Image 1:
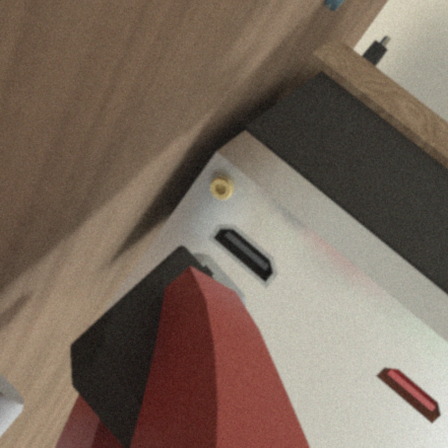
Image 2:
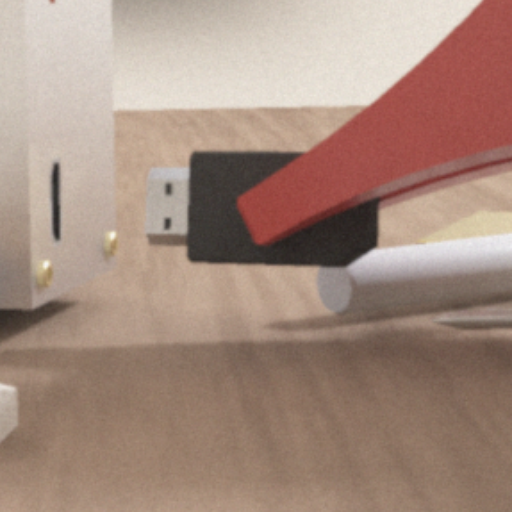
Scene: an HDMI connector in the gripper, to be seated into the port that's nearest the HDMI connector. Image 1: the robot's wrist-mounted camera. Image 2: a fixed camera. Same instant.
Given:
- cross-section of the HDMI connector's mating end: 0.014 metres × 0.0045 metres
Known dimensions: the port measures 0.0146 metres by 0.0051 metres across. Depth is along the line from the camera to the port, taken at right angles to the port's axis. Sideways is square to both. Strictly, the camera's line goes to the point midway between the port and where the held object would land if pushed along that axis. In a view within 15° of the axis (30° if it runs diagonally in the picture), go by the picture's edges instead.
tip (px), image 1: [219, 281]
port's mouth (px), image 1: [245, 252]
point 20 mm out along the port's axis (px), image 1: [206, 297]
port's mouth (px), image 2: [55, 202]
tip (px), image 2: [150, 206]
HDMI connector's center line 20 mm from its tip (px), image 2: [255, 208]
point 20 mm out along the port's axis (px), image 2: [159, 203]
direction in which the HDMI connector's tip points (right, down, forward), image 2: [-0.92, -0.01, 0.38]
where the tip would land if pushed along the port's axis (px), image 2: [48, 204]
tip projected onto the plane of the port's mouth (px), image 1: [255, 239]
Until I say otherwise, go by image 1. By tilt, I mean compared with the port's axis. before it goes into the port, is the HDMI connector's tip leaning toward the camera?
no
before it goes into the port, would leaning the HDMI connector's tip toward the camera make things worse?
no
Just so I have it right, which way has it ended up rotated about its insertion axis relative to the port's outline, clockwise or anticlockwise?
Clockwise
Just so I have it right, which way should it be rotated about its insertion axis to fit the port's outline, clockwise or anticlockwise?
Anticlockwise
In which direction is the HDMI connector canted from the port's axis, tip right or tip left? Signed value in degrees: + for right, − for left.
0
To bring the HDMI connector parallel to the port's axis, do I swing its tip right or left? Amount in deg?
0 degrees
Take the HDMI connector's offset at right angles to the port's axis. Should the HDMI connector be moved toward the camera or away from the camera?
away from the camera
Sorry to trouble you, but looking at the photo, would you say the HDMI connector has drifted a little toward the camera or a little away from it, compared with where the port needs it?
toward
